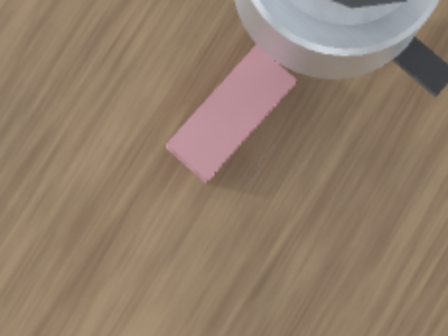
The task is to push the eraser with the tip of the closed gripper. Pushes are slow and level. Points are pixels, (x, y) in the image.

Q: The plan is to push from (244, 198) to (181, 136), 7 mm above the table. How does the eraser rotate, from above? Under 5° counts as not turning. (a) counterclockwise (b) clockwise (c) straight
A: b
